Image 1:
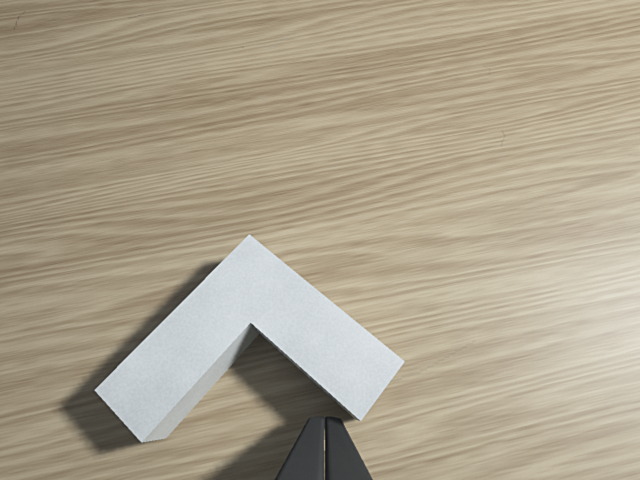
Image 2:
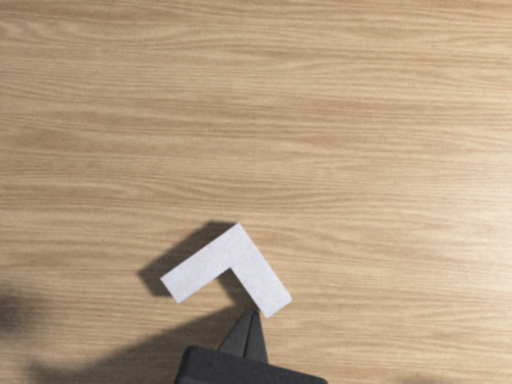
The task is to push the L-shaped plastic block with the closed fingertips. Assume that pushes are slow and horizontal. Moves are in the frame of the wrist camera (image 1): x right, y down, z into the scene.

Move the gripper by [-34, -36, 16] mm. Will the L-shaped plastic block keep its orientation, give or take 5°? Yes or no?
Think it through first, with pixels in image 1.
The push goes from [324, 423] to [236, 312].
In image 1, it goes mostly up.
The center of mass is at [255, 338].
The push's line passes through the center of mass.
Pushing up, through the center of mass, slides it with almost no turn.
Answer: Yes

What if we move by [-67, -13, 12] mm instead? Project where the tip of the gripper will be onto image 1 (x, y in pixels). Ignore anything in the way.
[148, 372]

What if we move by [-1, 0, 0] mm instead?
[322, 423]
